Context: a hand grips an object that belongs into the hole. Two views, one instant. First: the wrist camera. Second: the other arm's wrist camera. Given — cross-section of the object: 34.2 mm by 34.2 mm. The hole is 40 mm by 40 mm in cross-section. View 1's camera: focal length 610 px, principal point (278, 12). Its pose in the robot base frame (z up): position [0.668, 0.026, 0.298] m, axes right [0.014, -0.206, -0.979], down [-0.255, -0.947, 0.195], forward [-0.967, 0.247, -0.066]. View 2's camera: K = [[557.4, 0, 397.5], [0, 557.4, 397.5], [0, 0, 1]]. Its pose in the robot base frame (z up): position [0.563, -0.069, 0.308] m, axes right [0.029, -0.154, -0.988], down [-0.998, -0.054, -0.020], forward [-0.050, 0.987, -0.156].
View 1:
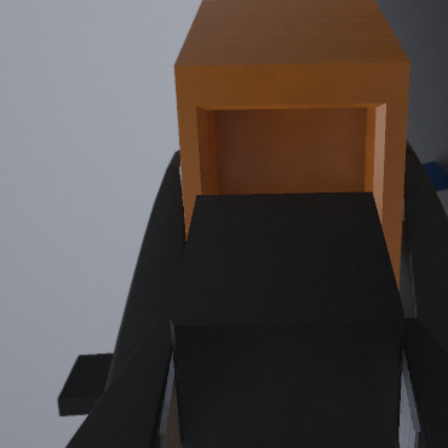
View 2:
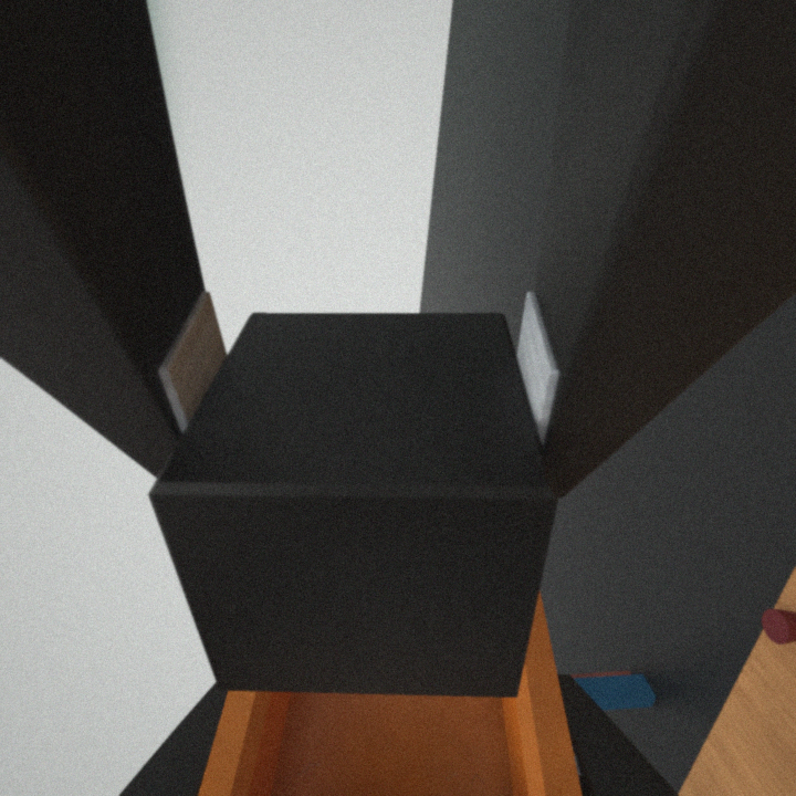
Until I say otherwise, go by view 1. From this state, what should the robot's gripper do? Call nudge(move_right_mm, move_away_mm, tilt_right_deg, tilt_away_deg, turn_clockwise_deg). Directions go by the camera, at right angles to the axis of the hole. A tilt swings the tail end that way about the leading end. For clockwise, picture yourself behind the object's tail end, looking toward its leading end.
nudge(1.9, -1.6, 0, 0, 0)

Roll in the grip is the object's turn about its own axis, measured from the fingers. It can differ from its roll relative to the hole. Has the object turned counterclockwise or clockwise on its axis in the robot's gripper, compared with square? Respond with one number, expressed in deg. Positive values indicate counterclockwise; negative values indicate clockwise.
0

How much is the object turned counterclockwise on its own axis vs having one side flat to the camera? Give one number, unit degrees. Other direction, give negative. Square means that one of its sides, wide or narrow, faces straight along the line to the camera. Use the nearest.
0
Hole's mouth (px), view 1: (292, 187)
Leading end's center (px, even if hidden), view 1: (285, 264)
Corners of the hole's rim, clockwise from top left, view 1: (205, 113), (377, 111), (372, 256), (213, 258)
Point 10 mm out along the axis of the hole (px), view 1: (293, 212)
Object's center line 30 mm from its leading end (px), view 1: (288, 396)
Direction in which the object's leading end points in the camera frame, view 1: [0.00, -0.29, 0.96]
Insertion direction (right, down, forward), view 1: [0.00, -0.29, 0.96]
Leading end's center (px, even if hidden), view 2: (376, 574)
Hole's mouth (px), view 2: (393, 663)
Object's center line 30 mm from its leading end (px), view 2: (367, 398)
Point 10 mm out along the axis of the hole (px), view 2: (392, 628)
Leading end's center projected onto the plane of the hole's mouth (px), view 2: (381, 672)
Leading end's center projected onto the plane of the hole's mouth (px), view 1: (284, 193)

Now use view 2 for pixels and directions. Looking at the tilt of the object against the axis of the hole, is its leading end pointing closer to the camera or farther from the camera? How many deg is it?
0°
